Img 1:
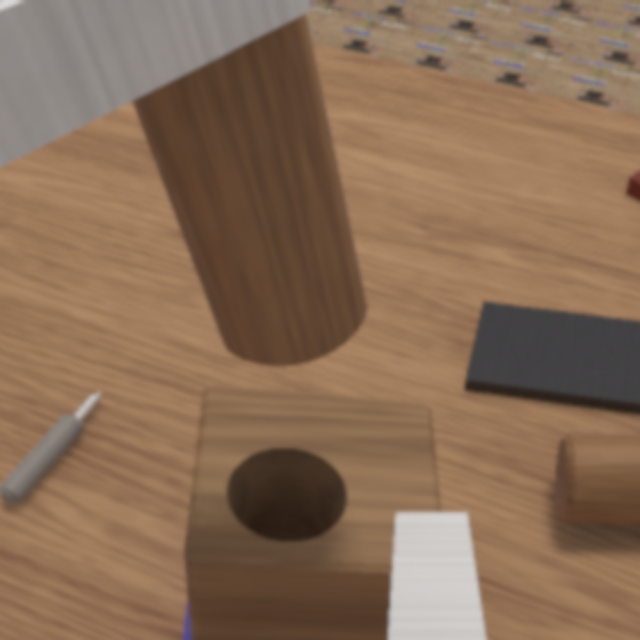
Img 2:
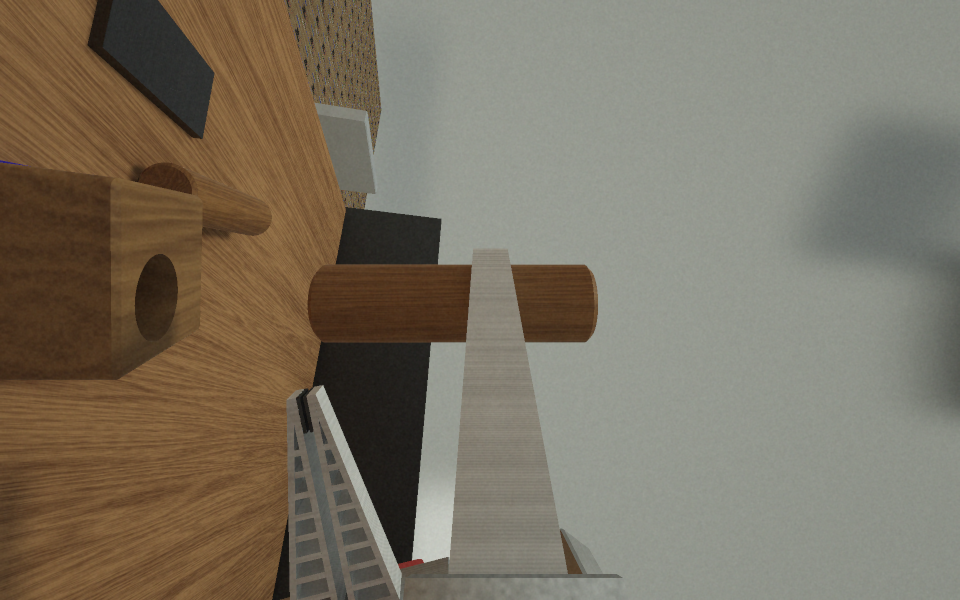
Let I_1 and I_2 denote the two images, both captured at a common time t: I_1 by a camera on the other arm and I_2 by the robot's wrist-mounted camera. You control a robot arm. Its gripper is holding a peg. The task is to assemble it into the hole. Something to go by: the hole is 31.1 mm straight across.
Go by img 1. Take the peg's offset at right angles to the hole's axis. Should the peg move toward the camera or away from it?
toward
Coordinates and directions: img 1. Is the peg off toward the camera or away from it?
away
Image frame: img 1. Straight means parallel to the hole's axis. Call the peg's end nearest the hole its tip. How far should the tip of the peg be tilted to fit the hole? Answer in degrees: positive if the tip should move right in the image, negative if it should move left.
-17.9°
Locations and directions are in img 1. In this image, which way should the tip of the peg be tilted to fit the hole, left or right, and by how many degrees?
Left, 17.9 degrees
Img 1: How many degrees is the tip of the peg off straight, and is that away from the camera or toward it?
6.1°, toward the camera
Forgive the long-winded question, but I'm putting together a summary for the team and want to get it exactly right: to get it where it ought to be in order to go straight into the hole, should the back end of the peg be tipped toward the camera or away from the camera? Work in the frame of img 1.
Toward
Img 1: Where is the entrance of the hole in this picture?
(287, 492)
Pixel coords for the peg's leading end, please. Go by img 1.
(296, 326)
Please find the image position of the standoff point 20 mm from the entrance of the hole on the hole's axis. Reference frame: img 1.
(292, 441)
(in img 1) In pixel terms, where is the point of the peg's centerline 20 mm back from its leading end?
(270, 237)
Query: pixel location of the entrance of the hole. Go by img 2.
(158, 297)
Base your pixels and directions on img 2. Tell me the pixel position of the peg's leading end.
(322, 303)
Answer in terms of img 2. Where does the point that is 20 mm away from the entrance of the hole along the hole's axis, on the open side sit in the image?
(223, 301)
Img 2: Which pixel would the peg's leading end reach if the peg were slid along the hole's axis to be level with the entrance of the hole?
(157, 294)
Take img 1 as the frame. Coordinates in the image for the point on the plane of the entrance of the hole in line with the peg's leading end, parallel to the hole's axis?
(283, 488)
